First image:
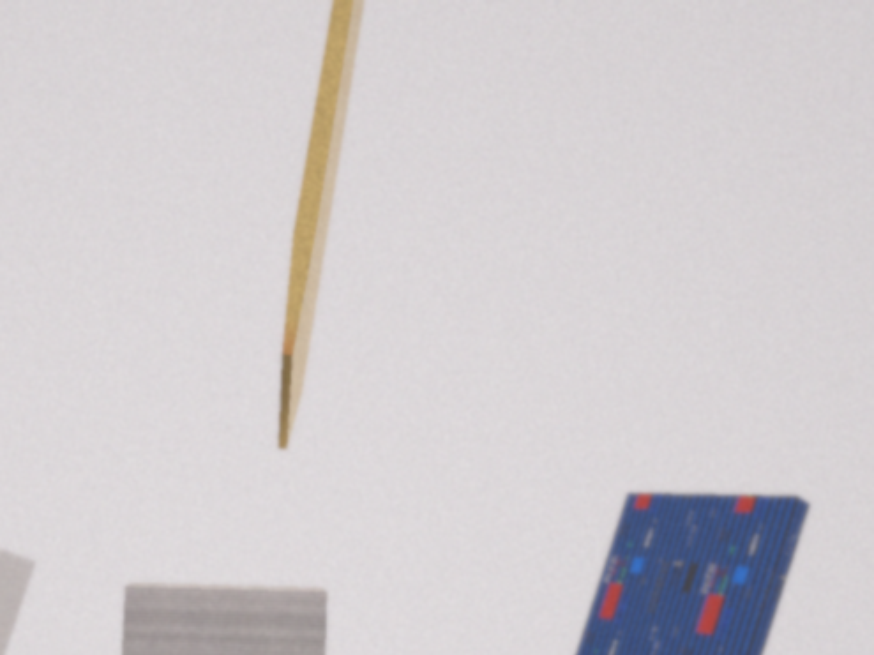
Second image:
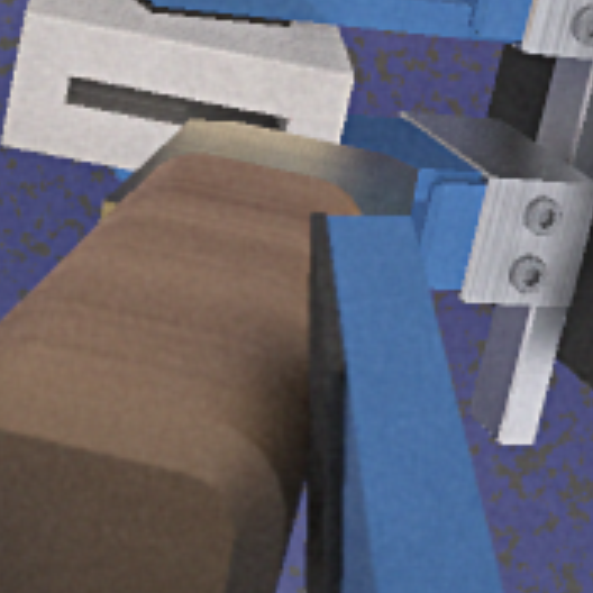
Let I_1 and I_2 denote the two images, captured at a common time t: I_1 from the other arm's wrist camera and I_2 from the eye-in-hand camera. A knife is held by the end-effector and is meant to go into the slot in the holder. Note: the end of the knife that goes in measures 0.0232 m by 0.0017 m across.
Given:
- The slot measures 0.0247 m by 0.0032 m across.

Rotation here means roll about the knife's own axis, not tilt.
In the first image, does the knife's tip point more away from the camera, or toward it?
Toward
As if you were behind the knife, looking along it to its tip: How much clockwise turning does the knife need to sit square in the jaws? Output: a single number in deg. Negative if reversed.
-11
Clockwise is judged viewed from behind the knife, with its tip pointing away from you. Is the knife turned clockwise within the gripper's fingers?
Yes
